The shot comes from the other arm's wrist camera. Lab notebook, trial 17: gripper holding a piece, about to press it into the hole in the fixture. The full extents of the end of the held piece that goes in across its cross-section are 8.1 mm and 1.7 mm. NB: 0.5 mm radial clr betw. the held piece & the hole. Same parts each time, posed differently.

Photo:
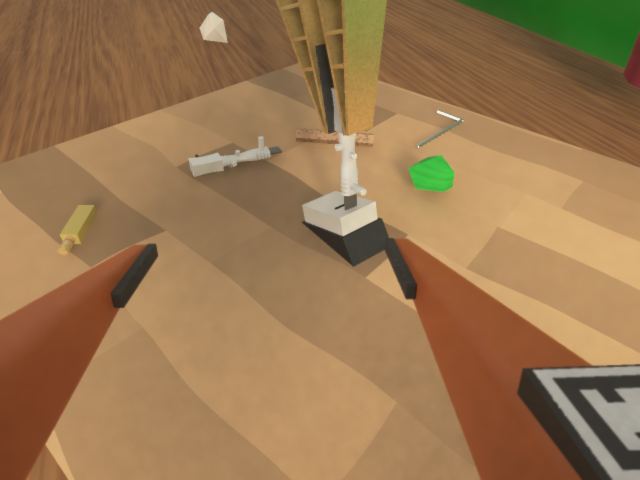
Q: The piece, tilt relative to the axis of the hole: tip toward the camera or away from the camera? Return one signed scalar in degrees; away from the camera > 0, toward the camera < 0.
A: 8

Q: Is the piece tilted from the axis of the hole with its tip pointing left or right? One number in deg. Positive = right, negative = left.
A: -6

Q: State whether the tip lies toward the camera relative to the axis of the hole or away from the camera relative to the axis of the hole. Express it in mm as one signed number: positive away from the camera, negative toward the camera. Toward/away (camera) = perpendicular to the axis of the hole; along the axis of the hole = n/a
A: -4.9
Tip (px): (350, 207)
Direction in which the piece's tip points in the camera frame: [0.07, 0.84, 0.54]

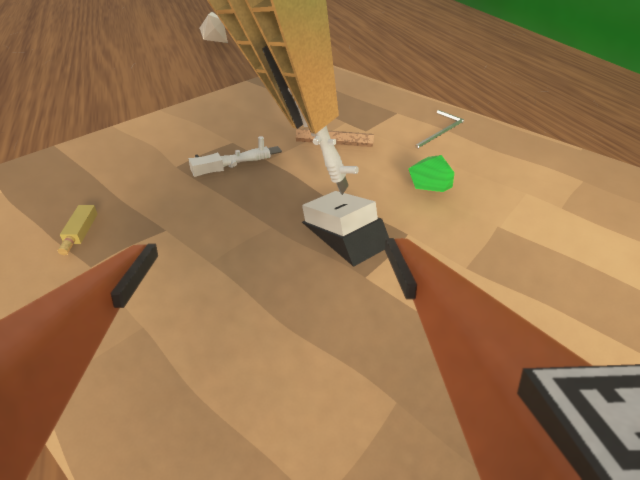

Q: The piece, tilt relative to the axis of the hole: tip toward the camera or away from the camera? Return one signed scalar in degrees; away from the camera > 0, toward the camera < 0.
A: 17

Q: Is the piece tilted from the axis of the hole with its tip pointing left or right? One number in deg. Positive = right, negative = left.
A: 11

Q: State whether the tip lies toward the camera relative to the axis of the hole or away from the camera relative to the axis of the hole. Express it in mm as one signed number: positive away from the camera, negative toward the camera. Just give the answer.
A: -2.0
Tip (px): (344, 190)
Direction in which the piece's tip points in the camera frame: [0.34, 0.69, 0.63]

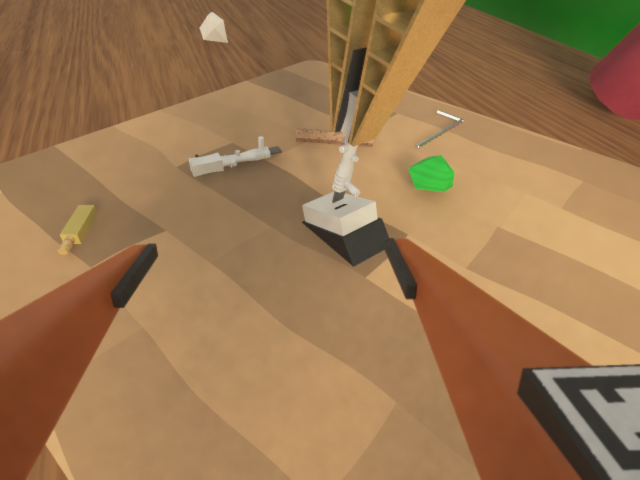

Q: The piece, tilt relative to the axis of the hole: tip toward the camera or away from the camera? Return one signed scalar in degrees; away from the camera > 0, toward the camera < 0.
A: 22

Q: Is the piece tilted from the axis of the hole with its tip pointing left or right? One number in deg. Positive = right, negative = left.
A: -18

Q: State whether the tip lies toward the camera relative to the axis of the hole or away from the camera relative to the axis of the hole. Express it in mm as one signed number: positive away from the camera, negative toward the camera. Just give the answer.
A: 1.1
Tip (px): (337, 200)
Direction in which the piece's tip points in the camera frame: [-0.16, 0.68, 0.71]

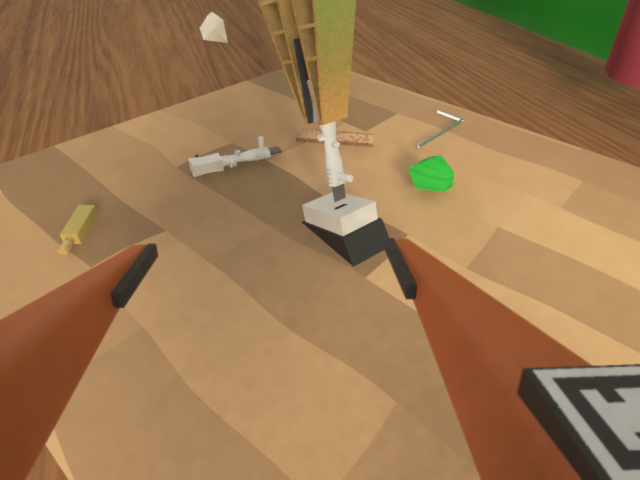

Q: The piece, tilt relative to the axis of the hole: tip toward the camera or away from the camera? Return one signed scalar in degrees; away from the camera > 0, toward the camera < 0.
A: 0

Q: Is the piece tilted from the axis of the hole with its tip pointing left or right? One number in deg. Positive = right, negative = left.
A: 0

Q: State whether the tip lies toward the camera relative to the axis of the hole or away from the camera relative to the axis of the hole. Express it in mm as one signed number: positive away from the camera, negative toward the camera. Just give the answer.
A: 0.0
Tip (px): (339, 199)
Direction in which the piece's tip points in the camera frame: [0.17, 0.89, 0.42]

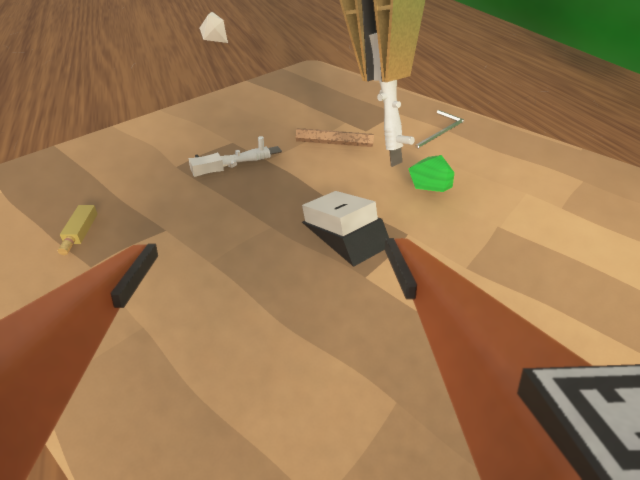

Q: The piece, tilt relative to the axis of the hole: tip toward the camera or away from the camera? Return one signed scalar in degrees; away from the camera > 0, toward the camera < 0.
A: 2

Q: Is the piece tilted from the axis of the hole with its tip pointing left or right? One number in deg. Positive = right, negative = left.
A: 0

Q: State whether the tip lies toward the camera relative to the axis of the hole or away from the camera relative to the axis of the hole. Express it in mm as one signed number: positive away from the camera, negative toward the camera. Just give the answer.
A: -0.4
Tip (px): (396, 164)
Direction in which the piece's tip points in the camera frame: [0.17, 0.88, 0.45]

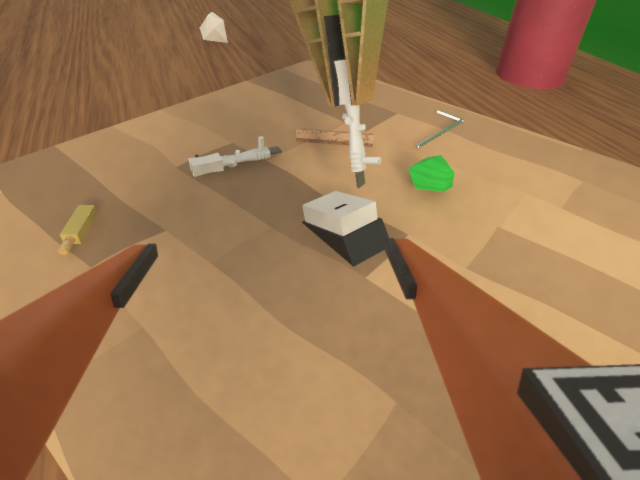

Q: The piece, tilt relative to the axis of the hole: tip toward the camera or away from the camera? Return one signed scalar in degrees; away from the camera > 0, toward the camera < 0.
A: -1

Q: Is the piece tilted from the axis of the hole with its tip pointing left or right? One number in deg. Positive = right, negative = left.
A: -1

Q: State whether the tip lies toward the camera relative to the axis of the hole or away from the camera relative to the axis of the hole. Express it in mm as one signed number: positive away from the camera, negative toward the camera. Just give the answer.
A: -2.1
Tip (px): (360, 186)
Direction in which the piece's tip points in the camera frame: [0.14, 0.90, 0.41]

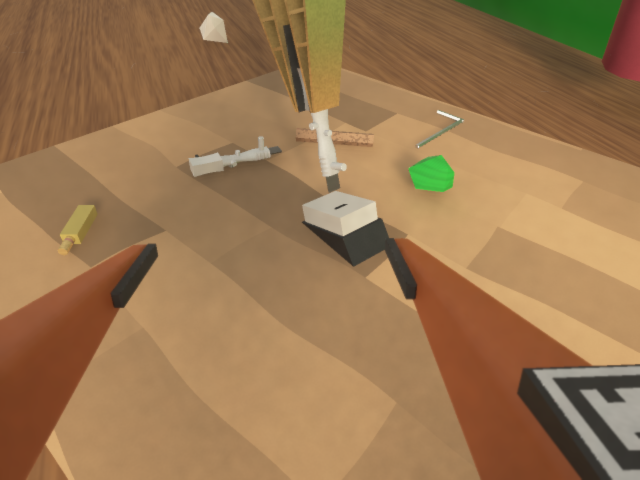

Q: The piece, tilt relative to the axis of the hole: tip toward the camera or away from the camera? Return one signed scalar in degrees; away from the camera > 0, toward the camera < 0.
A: -2

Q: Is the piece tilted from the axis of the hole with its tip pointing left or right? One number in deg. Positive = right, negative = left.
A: 1

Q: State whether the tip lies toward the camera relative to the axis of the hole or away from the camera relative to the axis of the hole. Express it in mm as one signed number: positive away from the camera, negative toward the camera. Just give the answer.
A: -1.7
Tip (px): (333, 190)
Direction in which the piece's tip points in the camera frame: [0.19, 0.90, 0.39]

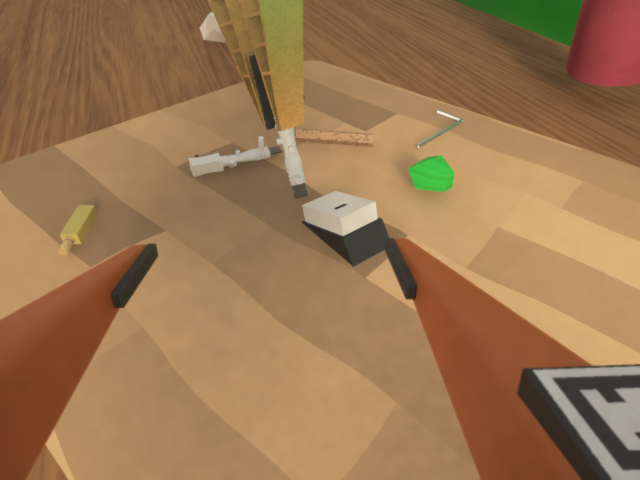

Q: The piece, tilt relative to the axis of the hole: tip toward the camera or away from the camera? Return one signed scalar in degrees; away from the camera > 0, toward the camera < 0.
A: 0

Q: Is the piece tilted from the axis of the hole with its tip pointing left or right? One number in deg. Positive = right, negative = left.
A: 2

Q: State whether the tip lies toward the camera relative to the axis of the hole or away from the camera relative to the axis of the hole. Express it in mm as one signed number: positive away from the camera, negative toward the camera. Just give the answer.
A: 25.4
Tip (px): (301, 197)
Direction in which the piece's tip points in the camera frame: [0.20, 0.89, 0.41]
